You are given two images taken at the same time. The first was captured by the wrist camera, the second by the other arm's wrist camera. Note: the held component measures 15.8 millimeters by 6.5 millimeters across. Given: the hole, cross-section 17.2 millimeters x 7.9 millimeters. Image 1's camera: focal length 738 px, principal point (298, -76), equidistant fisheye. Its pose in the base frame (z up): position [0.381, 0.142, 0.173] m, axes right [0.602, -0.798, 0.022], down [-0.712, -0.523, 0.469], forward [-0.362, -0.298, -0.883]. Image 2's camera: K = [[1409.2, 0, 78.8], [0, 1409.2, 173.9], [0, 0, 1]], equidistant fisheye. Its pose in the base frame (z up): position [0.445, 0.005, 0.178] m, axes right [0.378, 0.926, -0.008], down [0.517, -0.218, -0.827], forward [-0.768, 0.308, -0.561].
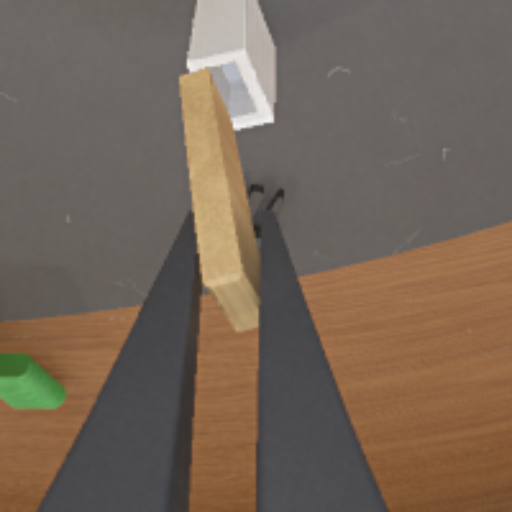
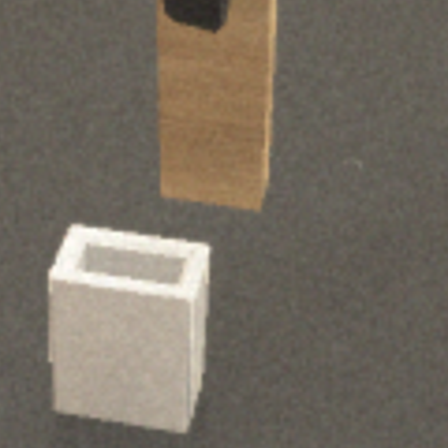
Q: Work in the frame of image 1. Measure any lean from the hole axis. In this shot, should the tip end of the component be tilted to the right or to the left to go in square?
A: It should be tilted to the right.
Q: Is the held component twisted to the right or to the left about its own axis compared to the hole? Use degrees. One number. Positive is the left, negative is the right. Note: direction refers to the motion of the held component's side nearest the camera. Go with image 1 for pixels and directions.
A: -0.4
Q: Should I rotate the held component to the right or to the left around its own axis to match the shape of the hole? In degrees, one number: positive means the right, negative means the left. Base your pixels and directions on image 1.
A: -0.4
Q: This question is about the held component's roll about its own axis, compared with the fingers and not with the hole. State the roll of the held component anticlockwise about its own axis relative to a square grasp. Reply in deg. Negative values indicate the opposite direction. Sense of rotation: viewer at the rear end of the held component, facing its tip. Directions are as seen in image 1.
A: 16.2
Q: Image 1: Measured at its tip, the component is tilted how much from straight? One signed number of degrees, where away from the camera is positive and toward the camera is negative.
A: +4.1°
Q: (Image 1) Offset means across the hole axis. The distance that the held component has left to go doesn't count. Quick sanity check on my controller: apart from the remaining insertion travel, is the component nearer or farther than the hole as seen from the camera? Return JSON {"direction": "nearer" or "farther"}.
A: {"direction": "nearer"}
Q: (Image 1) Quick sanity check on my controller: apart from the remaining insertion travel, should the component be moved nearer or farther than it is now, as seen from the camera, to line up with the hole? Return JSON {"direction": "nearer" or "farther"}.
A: {"direction": "farther"}
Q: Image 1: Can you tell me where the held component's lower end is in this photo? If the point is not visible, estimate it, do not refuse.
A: (205, 96)
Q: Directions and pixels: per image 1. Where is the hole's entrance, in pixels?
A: (231, 93)
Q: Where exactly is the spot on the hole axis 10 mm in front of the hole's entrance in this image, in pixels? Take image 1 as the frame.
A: (229, 121)
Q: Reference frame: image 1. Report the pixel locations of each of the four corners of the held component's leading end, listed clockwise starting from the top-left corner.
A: (184, 75), (204, 68), (226, 115), (206, 122)
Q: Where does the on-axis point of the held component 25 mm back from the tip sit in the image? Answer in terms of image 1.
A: (217, 176)
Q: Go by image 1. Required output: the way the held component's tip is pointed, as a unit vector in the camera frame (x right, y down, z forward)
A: [-0.19, -0.42, 0.89]
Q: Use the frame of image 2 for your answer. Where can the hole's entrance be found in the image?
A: (130, 259)
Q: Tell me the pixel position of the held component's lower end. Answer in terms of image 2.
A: (214, 193)
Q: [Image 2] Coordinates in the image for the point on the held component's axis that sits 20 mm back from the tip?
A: (216, 96)
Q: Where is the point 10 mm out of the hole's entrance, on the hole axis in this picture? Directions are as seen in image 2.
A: (131, 210)
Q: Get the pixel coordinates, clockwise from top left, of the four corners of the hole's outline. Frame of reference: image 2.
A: (85, 238), (187, 253), (177, 282), (73, 266)
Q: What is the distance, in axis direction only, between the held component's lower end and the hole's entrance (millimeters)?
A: 15.1 mm
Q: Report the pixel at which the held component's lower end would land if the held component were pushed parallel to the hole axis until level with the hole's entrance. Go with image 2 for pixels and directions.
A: (209, 269)
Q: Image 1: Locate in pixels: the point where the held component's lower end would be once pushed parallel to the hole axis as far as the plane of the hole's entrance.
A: (210, 53)
